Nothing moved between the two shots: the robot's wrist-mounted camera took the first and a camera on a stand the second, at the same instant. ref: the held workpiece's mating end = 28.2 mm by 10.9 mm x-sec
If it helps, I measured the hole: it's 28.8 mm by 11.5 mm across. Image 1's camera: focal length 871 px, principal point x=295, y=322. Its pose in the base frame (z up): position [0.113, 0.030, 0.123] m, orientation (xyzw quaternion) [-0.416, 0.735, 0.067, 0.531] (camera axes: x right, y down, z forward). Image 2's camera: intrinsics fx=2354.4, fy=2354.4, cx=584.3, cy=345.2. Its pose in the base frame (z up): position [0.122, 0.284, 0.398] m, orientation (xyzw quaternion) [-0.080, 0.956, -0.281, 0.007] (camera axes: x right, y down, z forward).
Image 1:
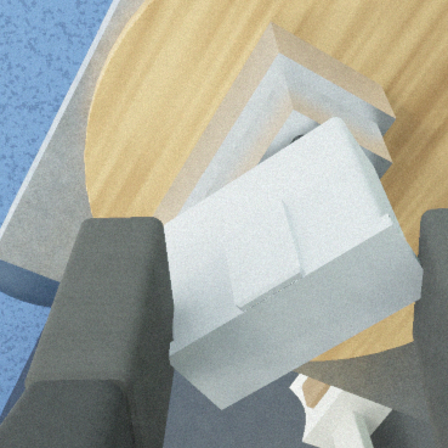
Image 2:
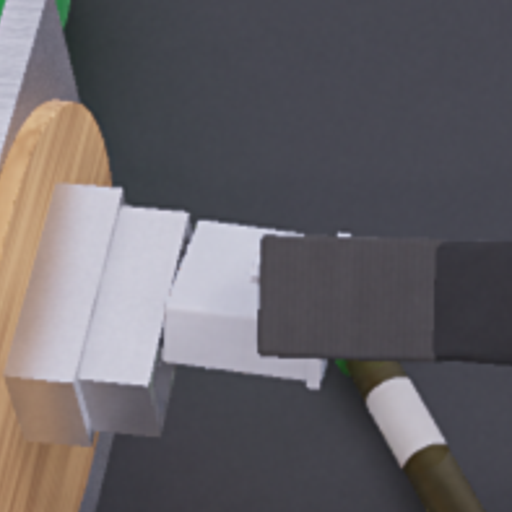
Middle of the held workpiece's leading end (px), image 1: x=267, y=199
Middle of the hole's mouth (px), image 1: x=277, y=231
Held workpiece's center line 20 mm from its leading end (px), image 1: x=293, y=295
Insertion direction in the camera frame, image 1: [-0.12, -0.64, 0.76]
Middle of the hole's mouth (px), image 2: x=174, y=324
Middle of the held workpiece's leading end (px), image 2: x=181, y=289
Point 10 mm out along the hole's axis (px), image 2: x=235, y=330
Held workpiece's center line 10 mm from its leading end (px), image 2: x=242, y=297
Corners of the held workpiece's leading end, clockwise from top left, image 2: x=199, y=217, x=196, y=274, x=162, y=364, x=164, y=304
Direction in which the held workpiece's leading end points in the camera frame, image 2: [-0.99, -0.13, -0.02]
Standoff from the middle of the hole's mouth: 0.7 mm
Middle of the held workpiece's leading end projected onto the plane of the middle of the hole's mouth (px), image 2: x=176, y=288
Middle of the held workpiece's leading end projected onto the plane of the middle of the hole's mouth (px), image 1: x=267, y=196

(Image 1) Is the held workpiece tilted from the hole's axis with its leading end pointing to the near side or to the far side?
Near side

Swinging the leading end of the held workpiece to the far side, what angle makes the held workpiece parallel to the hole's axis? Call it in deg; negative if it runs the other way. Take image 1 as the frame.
+2

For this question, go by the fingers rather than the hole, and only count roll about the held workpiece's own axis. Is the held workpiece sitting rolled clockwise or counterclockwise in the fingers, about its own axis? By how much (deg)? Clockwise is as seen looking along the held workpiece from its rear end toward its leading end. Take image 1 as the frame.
Counterclockwise, 30°

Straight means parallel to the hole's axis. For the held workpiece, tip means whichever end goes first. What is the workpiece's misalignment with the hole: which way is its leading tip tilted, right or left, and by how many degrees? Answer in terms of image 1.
Left, 3 degrees

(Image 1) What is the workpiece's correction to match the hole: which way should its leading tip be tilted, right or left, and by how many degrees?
Right, 3 degrees

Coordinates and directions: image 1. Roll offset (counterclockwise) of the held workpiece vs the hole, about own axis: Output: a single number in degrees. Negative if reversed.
-26

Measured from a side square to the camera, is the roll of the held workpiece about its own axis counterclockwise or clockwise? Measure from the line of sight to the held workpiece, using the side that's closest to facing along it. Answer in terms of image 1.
Counterclockwise

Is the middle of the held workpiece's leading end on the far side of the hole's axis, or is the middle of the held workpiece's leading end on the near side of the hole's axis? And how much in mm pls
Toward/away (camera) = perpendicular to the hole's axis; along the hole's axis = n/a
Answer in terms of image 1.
Near side, 5.9 mm

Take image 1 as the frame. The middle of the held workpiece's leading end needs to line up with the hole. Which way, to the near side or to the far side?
Far side

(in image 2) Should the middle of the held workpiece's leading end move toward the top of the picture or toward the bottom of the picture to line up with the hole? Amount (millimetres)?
Down, 5.8 mm

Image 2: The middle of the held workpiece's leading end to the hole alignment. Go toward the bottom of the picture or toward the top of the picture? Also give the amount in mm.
Down, 5.8 mm
